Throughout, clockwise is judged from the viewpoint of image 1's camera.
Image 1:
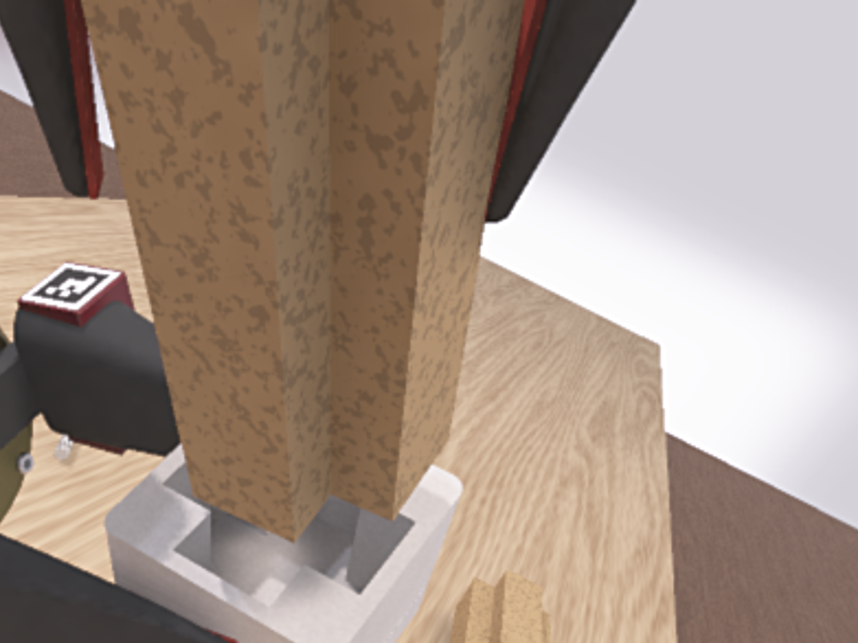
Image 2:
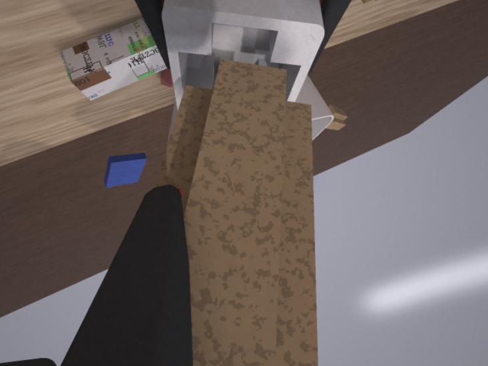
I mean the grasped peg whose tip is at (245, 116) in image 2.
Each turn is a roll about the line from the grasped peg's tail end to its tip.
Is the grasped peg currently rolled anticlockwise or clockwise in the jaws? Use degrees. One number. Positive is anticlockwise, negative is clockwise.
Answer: -31
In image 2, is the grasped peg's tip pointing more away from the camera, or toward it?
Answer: Away
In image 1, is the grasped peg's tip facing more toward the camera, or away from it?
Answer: Away
